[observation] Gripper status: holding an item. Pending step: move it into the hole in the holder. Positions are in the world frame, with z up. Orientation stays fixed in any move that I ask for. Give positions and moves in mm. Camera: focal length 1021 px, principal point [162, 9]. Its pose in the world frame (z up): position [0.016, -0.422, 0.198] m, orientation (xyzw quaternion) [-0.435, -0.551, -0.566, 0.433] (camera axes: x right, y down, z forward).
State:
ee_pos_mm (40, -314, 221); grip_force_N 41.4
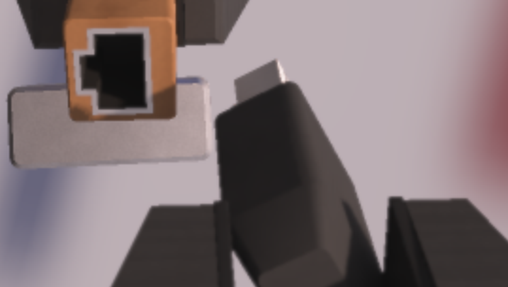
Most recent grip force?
41.4 N
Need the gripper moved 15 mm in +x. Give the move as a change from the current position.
(15, 0, 0)
